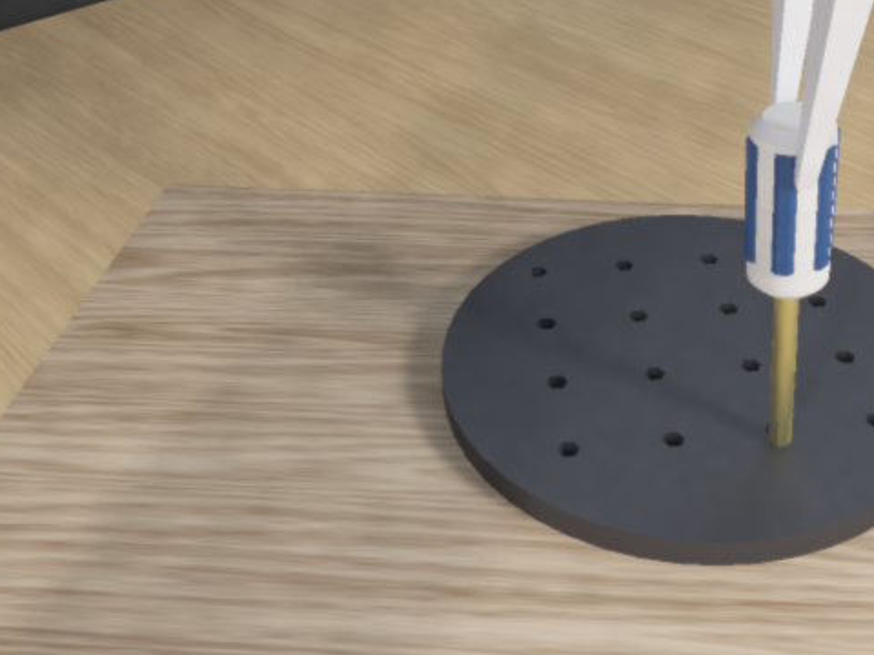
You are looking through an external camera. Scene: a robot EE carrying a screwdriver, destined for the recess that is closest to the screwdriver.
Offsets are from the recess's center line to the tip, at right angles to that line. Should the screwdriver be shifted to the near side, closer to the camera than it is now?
No
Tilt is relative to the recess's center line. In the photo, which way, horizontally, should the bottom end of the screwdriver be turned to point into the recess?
Left
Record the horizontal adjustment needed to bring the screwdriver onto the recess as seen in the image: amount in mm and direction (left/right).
1.6 mm left
